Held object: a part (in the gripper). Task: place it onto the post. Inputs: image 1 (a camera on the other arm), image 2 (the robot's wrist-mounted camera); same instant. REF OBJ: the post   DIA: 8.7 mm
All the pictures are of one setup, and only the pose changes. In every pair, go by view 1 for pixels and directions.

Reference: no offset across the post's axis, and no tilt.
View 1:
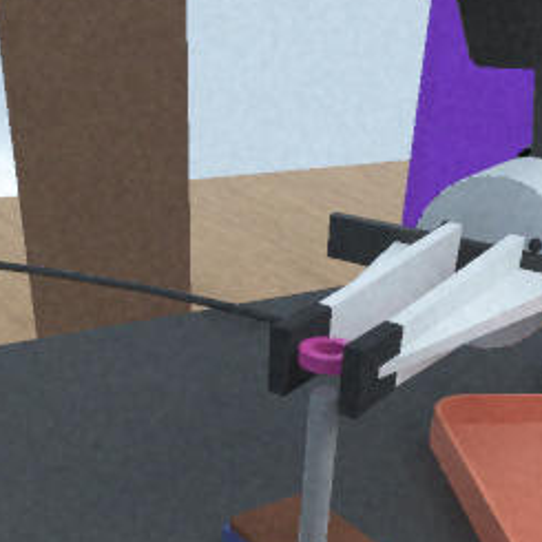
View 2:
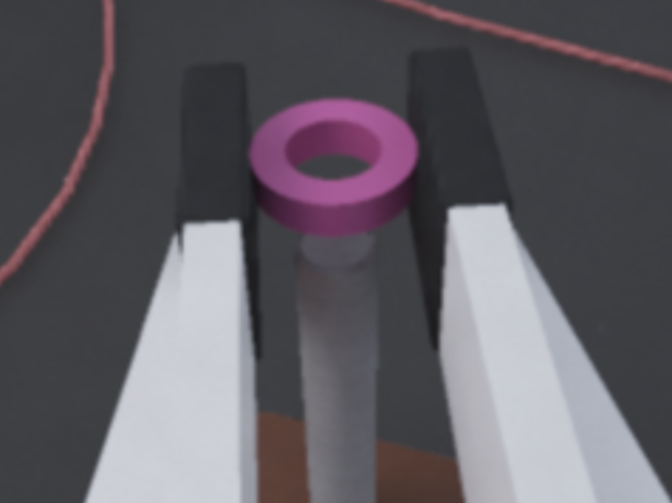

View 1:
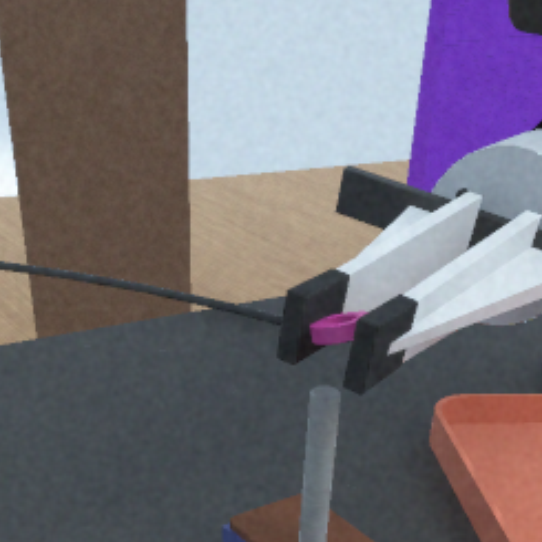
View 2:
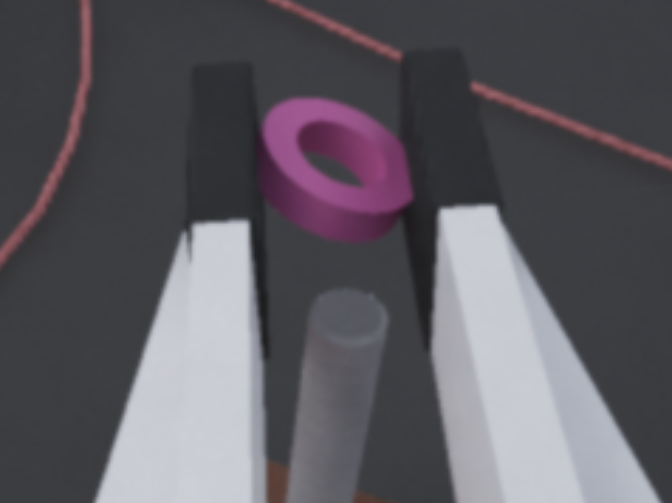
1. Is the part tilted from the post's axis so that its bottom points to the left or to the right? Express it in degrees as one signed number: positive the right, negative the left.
14.9

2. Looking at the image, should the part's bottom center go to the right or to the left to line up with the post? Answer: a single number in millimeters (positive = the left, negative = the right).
3.2
